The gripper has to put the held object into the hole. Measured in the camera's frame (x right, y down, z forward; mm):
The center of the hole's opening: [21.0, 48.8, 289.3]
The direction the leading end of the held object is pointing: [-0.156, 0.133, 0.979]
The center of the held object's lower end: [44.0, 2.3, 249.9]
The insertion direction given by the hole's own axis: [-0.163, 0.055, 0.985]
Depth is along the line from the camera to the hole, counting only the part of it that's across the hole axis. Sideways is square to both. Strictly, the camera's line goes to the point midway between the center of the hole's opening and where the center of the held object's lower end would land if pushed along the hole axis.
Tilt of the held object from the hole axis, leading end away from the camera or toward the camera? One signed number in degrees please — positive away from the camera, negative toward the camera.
1

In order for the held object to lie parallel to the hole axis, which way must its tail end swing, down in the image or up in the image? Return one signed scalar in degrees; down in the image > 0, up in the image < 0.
4

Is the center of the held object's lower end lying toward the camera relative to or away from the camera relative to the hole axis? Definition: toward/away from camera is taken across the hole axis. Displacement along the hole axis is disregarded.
away

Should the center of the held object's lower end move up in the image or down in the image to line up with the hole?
down
